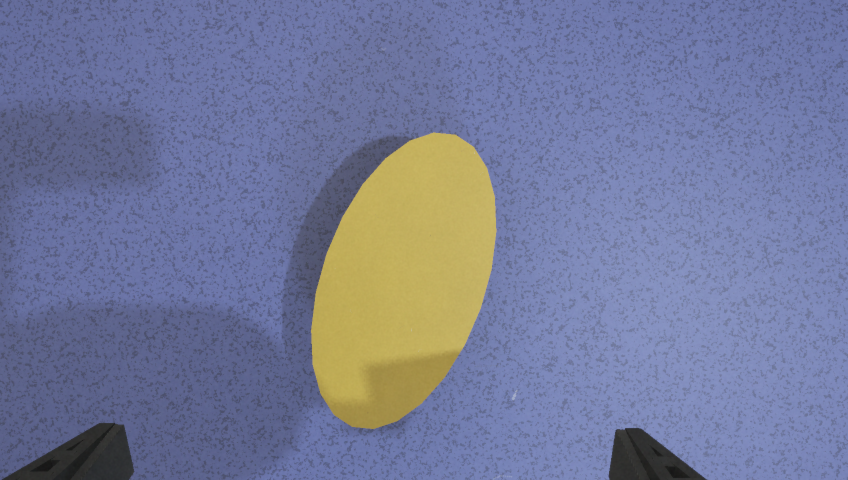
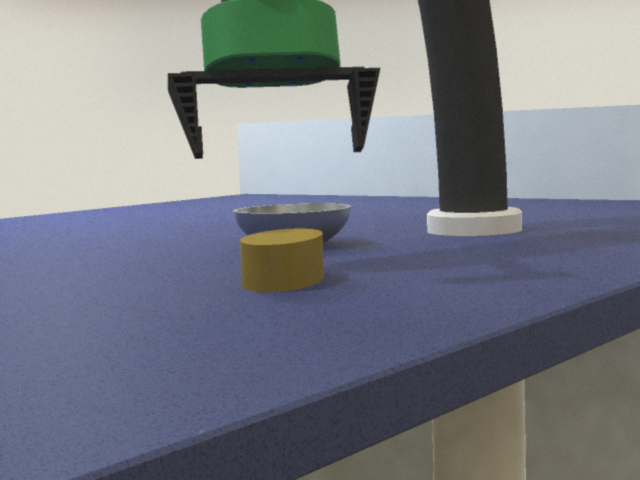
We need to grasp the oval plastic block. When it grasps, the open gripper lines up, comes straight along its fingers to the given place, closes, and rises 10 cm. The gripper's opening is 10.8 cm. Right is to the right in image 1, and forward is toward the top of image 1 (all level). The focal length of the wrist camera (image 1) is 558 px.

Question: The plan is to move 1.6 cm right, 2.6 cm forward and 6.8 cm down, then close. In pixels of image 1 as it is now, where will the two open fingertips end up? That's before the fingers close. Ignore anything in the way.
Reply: (281, 298) and (592, 301)

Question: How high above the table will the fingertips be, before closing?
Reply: 1.8 cm

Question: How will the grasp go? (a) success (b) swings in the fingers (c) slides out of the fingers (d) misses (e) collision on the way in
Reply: a
